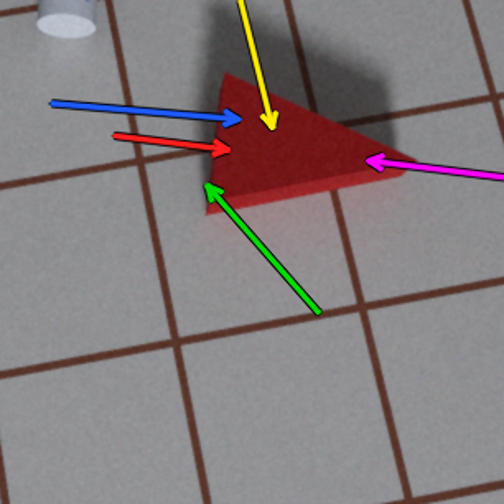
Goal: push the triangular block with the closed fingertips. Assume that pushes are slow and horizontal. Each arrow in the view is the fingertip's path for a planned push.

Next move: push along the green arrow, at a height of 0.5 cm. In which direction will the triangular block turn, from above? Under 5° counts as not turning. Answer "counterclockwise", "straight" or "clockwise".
clockwise
